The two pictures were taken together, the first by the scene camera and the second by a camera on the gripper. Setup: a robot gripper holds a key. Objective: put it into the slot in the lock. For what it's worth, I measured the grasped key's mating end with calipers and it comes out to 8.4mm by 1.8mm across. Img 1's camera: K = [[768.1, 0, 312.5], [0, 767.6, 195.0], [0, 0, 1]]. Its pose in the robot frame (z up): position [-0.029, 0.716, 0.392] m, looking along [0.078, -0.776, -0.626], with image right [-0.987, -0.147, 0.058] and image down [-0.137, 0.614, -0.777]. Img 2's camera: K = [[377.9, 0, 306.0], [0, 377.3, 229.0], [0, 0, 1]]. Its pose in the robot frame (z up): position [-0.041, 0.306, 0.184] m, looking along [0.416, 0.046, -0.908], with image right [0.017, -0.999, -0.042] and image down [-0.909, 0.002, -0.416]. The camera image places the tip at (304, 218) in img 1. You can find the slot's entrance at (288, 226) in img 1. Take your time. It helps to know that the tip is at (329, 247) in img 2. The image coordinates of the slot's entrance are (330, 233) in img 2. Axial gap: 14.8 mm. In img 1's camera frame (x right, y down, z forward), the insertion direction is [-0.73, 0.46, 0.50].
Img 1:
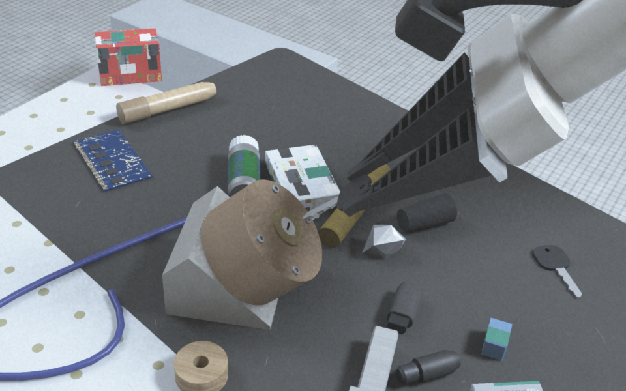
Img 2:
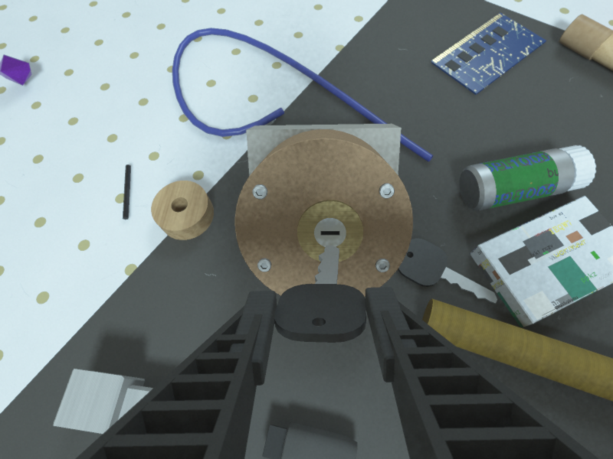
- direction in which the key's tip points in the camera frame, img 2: [0.11, -0.37, 0.92]
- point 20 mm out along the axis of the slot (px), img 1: (308, 213)
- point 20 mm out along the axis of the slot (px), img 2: (330, 250)
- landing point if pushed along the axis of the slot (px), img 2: (328, 235)
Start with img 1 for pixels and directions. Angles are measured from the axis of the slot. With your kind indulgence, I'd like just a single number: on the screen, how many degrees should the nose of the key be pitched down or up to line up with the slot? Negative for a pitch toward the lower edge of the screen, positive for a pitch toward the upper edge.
-4°
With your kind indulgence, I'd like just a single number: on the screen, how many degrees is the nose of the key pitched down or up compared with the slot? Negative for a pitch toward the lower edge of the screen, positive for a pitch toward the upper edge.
+4°
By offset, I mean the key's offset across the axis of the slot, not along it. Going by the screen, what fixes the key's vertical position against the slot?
Bring it higher
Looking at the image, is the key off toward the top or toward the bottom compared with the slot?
It's off toward the bottom of the image.
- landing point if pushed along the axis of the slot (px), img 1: (289, 227)
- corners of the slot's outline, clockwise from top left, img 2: (320, 230), (339, 230), (339, 235), (320, 235)
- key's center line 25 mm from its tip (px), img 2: (325, 276)
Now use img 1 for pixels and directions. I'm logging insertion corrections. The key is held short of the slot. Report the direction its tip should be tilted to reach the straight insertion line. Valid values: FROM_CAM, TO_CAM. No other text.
TO_CAM
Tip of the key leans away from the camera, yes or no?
Yes
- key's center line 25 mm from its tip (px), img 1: (330, 204)
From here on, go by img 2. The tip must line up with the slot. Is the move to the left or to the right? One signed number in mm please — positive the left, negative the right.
-0.6
